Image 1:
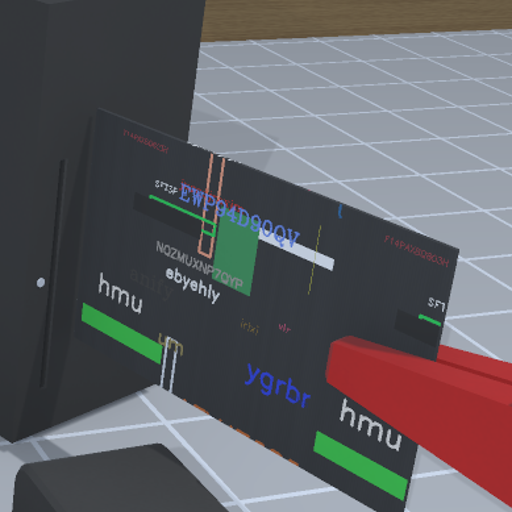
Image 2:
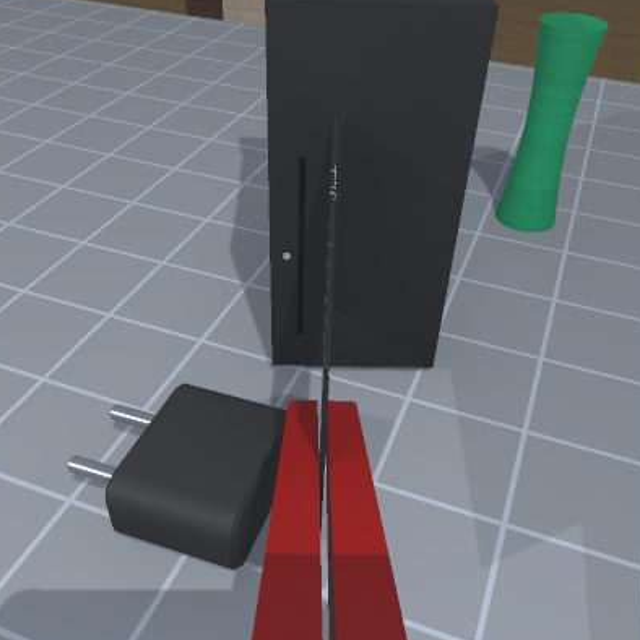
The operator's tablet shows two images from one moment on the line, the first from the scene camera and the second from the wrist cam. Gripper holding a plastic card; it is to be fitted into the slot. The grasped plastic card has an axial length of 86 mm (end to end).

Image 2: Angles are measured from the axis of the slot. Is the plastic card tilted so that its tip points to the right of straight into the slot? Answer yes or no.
yes

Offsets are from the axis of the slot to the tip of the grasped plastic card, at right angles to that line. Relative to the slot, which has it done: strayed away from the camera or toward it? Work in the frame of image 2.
toward

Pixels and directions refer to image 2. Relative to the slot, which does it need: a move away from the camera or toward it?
away

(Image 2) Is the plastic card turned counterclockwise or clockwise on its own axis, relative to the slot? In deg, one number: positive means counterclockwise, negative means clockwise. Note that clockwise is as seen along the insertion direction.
0

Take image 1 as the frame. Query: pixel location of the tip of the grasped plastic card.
(85, 225)

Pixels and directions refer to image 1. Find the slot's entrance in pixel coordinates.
(53, 278)

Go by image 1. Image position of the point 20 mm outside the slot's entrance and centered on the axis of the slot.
(120, 311)

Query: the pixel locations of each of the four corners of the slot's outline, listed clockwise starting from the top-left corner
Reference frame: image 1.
(61, 165), (66, 163), (45, 383), (40, 385)

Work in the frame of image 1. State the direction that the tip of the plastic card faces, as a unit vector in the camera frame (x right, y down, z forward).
[-0.59, -0.33, 0.74]

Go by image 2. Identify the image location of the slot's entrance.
(301, 255)

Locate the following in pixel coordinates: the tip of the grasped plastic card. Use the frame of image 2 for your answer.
(331, 221)

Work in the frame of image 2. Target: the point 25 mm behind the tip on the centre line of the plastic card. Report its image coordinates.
(329, 277)

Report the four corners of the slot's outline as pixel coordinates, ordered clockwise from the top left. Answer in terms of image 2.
(299, 162), (306, 162), (303, 333), (297, 333)

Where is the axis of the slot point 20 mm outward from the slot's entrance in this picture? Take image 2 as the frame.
(301, 300)

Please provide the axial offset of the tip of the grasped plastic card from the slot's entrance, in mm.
1

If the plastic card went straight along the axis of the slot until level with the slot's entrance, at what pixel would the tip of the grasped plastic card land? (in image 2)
(331, 218)

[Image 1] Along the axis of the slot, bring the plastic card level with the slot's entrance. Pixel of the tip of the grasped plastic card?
(81, 223)
